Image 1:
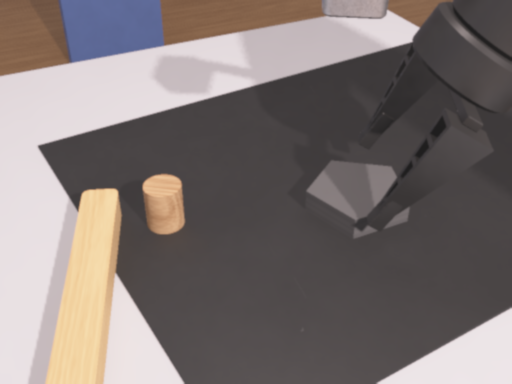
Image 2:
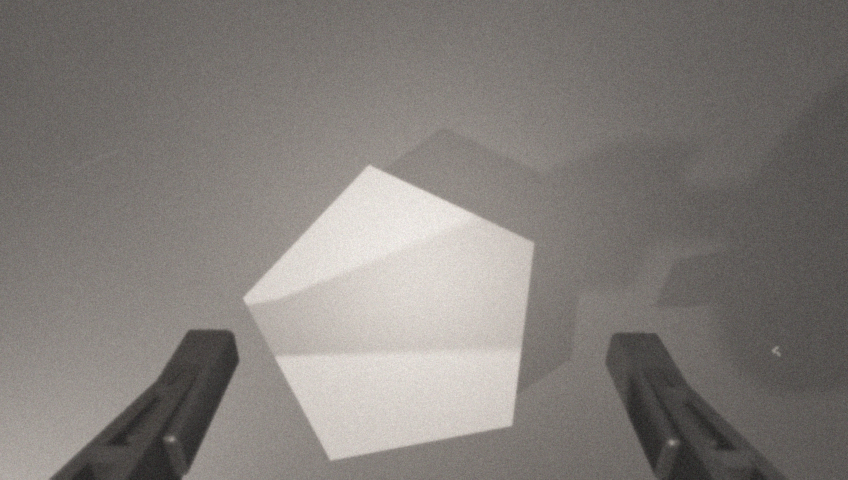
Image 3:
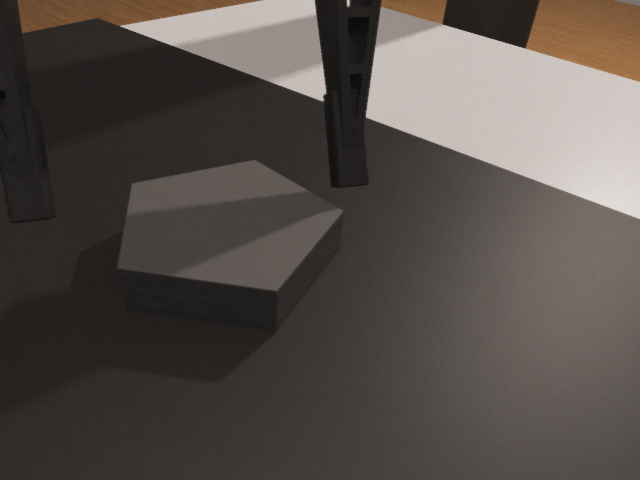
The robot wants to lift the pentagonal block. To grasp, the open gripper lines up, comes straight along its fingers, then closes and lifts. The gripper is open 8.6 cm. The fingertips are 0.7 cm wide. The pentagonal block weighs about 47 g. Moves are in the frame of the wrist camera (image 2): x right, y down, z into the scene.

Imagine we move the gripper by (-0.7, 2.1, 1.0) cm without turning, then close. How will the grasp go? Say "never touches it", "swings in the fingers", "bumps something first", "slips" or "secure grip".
secure grip
